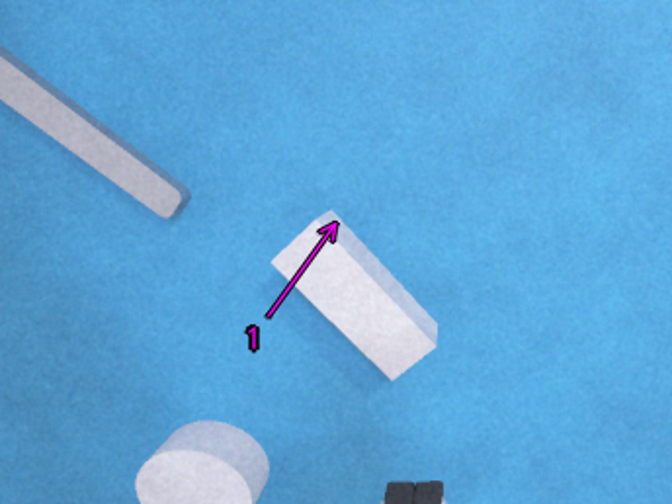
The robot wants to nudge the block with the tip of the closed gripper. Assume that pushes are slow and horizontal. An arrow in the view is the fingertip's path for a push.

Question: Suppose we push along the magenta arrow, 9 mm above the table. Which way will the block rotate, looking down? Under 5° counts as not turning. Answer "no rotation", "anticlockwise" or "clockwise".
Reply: clockwise
